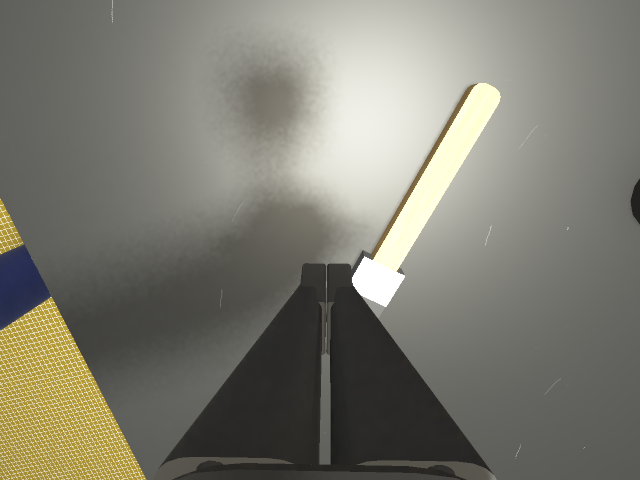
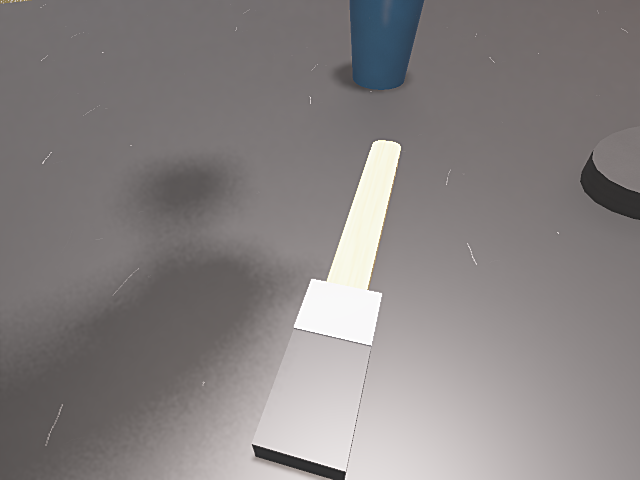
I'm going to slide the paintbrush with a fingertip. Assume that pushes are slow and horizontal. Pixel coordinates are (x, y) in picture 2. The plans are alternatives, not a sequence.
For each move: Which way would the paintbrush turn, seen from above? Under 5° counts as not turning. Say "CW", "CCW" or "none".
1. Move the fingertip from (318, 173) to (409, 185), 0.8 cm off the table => CW
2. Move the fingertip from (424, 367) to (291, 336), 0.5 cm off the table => CW
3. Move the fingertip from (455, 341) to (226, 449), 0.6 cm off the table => CW
